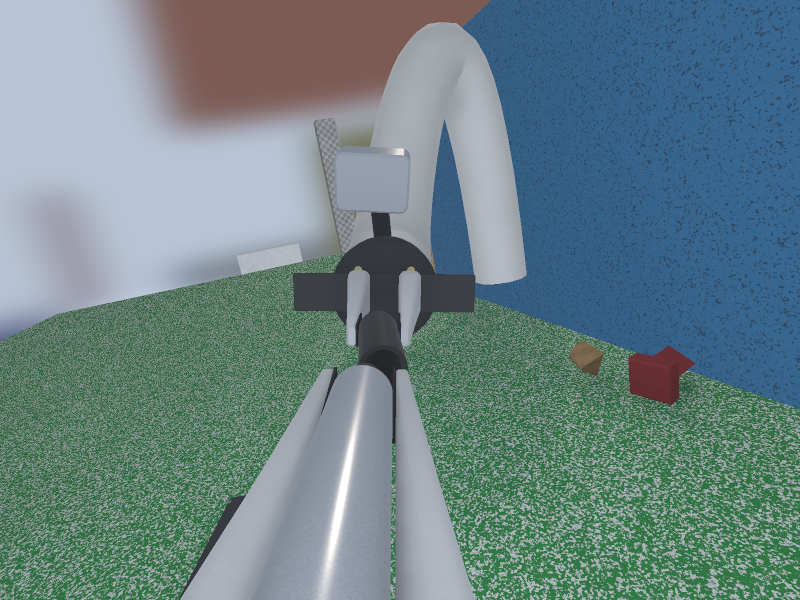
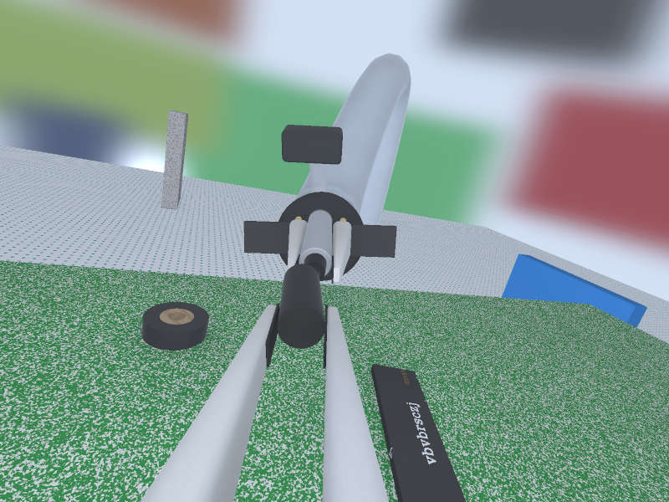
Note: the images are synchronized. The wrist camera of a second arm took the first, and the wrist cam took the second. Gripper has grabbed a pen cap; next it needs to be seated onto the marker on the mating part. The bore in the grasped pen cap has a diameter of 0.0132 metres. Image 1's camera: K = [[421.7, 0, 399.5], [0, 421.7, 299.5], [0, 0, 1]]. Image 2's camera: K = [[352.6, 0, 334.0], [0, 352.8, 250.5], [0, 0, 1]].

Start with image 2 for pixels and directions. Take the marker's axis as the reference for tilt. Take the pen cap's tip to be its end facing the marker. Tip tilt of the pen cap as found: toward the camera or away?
As found, the tip is tilted 4° away from the camera.

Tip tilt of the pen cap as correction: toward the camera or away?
As correction, the tip should be tilted 4° toward the camera.

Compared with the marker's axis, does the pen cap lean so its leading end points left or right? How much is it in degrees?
Left, 4°

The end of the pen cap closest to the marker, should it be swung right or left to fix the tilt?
It should be swung right.
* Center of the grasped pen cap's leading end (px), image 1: (383,368)
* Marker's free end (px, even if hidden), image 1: (366,371)
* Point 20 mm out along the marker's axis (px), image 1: (370,352)
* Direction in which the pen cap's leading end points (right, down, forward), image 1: [0.09, 0.24, -0.97]
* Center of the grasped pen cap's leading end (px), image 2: (301,280)
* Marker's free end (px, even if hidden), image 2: (313,278)
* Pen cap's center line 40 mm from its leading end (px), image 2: (301,324)
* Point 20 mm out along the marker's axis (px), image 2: (311,299)
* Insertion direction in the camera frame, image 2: [-0.01, -0.35, 0.94]
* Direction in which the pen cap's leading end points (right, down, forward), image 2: [-0.09, -0.30, 0.95]
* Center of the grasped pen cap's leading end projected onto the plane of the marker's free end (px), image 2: (302,277)
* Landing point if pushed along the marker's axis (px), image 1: (382,371)

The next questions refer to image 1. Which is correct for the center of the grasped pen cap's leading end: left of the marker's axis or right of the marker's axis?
Right

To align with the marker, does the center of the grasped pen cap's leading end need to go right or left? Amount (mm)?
Left, 5 mm
